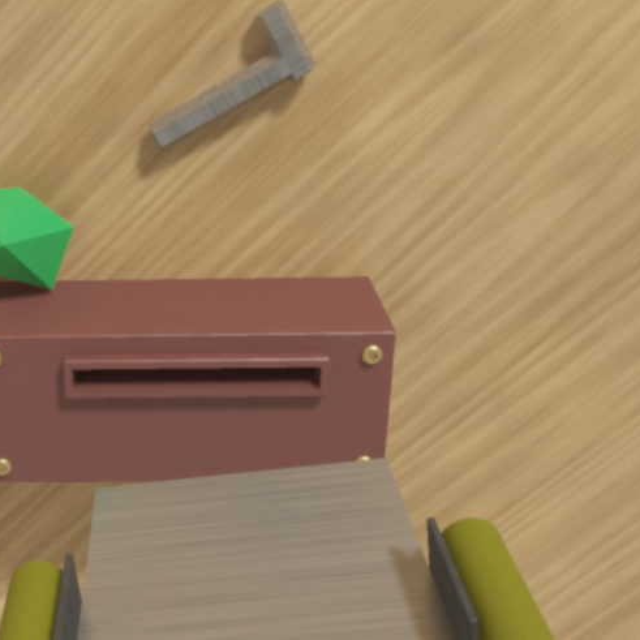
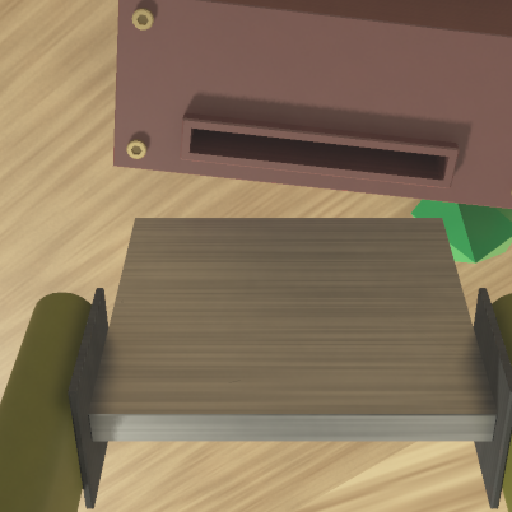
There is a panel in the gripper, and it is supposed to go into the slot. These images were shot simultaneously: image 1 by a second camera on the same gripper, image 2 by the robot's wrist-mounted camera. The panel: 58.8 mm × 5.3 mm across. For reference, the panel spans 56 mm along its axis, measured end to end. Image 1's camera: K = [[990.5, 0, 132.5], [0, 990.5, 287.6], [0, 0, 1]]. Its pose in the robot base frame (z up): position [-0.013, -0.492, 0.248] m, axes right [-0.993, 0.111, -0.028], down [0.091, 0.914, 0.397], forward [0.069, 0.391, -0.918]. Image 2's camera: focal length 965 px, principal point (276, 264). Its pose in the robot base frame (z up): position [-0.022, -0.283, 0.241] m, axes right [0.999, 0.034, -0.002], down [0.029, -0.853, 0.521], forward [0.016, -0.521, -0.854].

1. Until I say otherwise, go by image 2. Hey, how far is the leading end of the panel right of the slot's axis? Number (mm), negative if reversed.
-7
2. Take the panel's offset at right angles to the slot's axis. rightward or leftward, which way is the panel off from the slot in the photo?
leftward
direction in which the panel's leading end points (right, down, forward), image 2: [0.00, -0.55, 0.84]
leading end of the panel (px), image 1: (240, 483)
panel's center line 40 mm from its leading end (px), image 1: (256, 616)
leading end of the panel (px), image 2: (288, 229)
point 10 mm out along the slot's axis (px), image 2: (321, 173)
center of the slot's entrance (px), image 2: (319, 154)
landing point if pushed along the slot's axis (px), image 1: (228, 386)
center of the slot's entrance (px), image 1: (196, 379)
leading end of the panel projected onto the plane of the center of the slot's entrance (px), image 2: (286, 142)
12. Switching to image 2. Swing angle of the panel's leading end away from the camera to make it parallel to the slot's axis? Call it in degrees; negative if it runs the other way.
1.9
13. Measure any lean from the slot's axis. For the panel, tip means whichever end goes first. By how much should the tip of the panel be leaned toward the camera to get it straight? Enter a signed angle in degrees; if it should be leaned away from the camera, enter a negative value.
-1.9°
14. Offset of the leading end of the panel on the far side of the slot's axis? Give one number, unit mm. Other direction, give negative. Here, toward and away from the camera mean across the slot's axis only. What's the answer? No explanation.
-3
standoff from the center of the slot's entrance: 40 mm
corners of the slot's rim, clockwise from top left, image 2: (191, 128), (449, 156), (443, 180), (189, 152)
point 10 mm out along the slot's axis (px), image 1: (197, 400)
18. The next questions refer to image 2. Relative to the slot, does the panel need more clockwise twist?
Yes.
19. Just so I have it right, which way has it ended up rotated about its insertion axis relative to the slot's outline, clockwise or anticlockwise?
Anticlockwise
